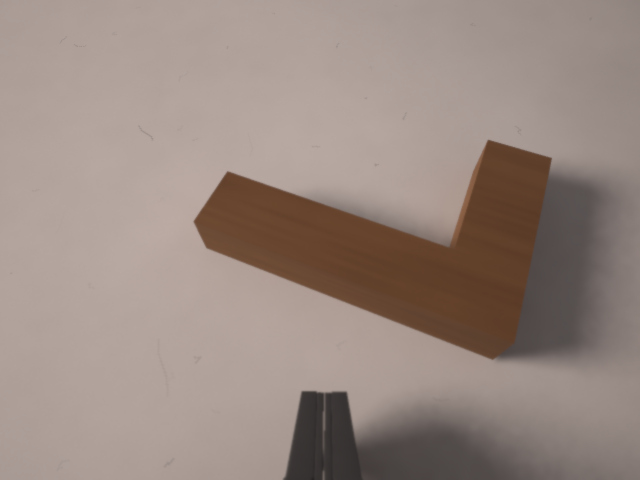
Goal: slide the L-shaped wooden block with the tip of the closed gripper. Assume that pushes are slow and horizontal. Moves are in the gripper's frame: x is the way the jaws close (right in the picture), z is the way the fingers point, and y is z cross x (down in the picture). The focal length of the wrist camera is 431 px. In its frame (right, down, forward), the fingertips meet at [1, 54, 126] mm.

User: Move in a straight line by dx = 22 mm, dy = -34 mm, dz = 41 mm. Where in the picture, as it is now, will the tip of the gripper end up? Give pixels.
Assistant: [387, 263]

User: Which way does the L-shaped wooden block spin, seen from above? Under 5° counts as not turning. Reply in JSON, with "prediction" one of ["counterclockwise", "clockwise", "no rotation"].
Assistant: {"prediction": "no rotation"}

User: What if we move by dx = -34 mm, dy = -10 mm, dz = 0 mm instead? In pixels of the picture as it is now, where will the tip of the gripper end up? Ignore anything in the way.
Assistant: [207, 396]
